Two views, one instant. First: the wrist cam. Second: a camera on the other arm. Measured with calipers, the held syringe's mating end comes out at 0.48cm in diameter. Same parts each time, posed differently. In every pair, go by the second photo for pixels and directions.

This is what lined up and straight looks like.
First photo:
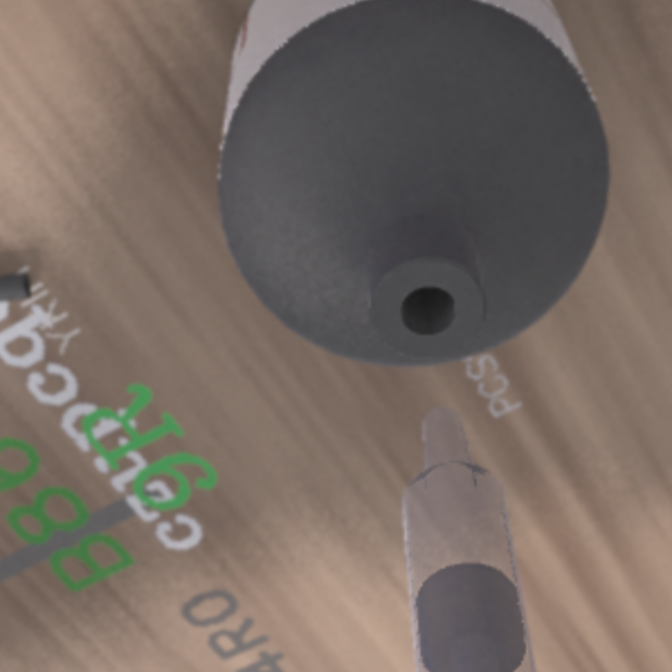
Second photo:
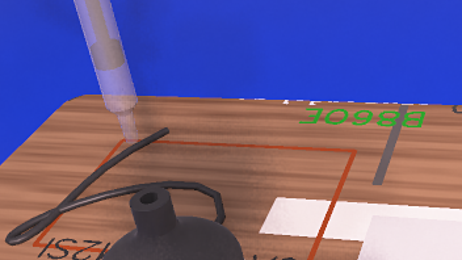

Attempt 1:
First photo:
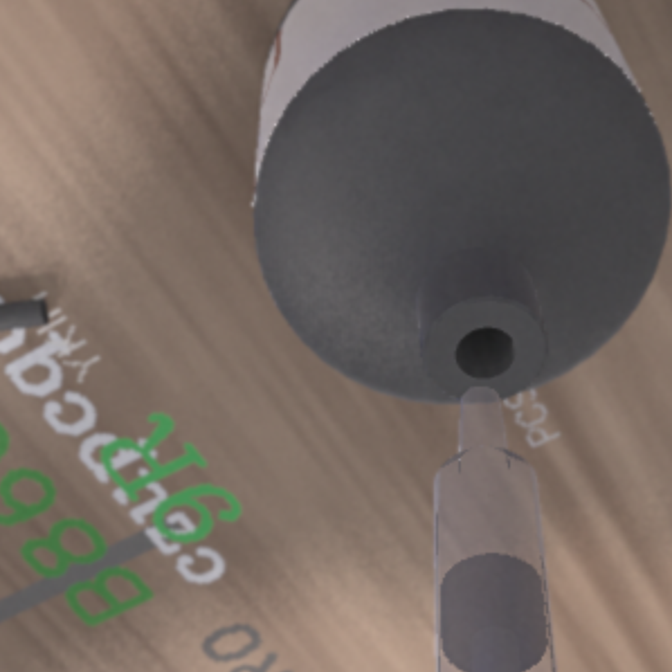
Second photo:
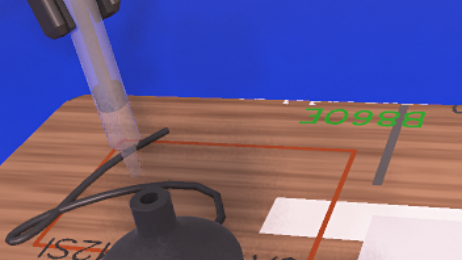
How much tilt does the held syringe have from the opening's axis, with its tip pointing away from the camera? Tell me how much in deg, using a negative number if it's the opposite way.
+4.0
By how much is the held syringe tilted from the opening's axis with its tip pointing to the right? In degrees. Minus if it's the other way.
+1.9
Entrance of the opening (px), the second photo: [149, 198]
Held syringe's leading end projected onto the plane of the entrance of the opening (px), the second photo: [144, 199]
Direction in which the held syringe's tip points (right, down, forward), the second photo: [0.12, 0.78, 0.61]
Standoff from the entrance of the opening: 10 mm
